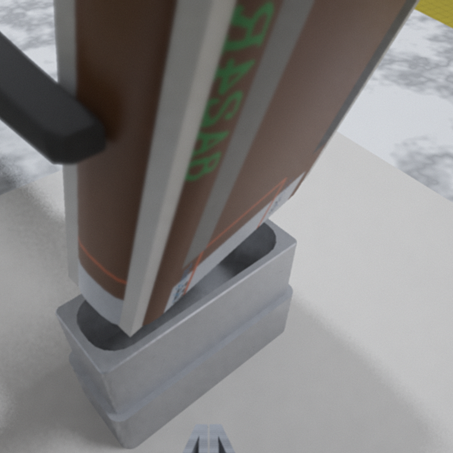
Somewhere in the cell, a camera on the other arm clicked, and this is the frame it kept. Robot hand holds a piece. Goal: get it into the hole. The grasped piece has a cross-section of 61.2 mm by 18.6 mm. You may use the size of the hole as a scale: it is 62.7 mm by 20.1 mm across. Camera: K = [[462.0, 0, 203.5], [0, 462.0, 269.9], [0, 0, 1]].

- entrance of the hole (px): (183, 273)
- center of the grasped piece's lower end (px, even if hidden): (201, 222)
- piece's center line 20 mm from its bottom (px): (226, 159)
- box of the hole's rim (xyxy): [77, 213, 276, 349]
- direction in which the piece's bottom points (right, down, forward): [-0.22, 0.48, 0.85]
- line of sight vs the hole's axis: 40°
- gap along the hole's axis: 28.3 mm
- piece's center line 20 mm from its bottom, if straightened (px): (200, 144)
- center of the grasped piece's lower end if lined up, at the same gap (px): (177, 195)
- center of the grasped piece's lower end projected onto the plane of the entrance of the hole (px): (203, 299)
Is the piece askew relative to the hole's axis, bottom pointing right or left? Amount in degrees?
13° left
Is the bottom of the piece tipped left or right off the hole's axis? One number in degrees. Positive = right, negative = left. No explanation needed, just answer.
-13
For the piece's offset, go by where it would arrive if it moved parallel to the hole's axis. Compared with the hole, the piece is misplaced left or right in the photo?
Right
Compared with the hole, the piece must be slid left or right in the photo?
Left
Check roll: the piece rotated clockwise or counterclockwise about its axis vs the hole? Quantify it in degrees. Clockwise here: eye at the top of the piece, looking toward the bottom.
10° counterclockwise
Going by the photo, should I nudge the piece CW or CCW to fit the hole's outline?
Nudge it 10° CW.
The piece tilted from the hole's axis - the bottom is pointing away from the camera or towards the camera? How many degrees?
11° away
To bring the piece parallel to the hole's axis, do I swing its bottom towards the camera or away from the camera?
towards
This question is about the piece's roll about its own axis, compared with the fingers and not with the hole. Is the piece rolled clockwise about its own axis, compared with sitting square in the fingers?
no
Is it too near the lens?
Yes
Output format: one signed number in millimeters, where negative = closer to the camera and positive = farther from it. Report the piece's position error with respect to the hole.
-9.3
